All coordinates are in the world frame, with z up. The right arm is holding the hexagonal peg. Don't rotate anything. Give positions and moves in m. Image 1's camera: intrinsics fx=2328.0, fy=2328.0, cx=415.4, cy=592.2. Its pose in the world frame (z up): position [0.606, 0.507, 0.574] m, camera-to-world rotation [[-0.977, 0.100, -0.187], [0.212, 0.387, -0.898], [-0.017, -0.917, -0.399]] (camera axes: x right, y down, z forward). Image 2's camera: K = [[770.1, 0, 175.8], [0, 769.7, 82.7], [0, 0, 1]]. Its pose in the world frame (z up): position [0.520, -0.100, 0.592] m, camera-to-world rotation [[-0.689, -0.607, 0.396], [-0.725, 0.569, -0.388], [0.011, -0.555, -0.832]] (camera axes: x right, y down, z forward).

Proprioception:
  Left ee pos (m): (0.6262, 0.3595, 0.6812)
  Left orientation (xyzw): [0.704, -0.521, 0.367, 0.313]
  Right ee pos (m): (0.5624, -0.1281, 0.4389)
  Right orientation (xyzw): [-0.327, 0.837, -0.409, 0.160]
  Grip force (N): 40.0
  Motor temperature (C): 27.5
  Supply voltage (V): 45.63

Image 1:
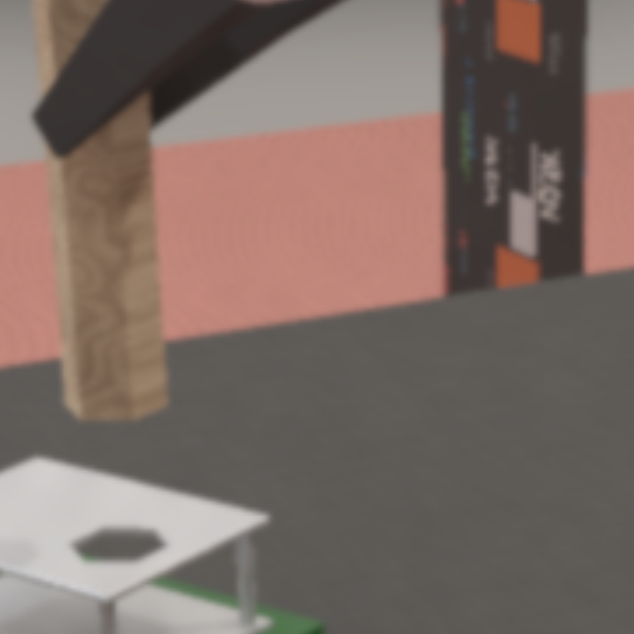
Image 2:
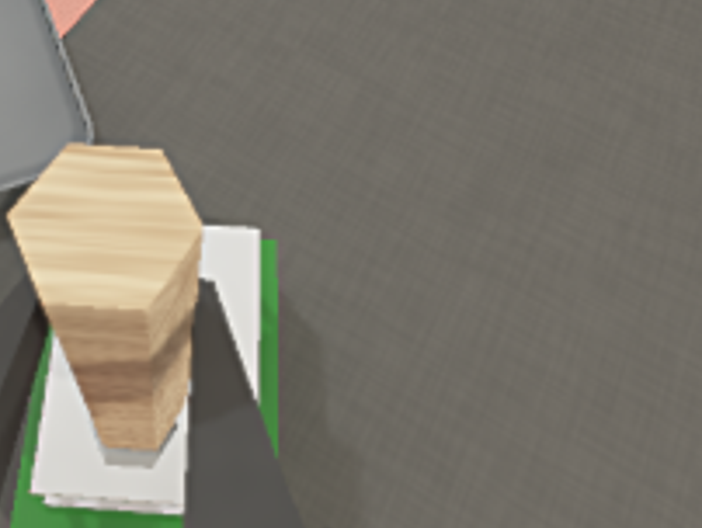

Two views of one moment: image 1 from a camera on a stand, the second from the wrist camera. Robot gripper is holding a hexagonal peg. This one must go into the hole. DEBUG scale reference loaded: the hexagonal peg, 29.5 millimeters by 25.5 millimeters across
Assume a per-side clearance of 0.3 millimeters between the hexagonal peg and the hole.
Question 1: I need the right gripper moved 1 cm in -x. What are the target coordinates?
(0.5524, -0.1281, 0.4389)
